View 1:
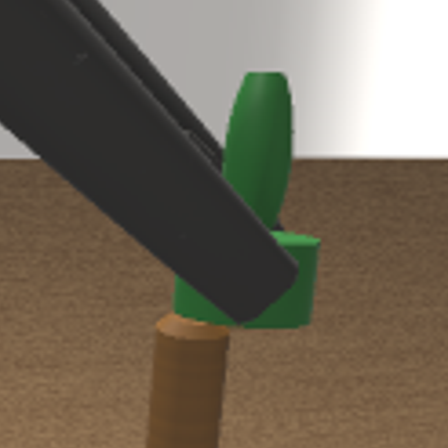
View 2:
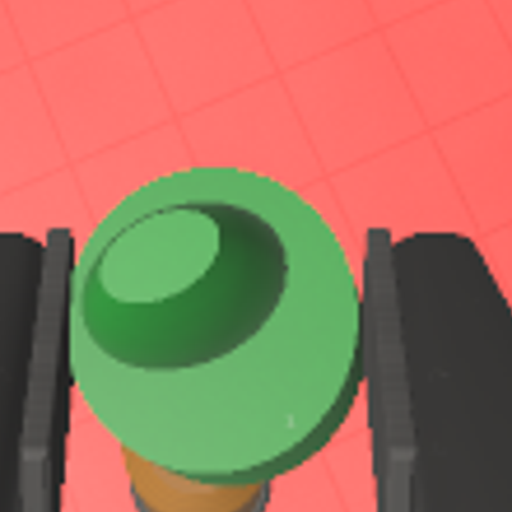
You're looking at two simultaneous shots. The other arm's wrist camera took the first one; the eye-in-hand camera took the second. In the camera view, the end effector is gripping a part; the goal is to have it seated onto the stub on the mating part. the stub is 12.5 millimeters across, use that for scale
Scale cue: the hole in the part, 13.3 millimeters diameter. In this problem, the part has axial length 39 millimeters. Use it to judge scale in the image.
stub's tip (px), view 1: [193, 316]
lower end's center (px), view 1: [241, 316]
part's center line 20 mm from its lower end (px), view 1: [253, 194]
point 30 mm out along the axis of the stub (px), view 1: [210, 137]
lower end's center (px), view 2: [230, 339]
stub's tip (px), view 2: [196, 438]
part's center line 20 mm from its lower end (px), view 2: [198, 301]
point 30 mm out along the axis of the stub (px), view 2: [192, 399]
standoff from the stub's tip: 1.5 mm
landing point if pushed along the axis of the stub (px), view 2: [230, 341]
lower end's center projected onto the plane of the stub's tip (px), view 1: [240, 325]
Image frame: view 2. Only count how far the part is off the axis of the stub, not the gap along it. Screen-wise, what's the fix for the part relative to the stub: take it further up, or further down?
Take it further down on the screen.
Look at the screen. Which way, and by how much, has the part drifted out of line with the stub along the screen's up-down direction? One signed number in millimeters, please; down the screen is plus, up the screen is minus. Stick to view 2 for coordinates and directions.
-7.5 mm
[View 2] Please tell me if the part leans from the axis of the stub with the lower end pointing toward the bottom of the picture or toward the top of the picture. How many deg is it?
0.4° down
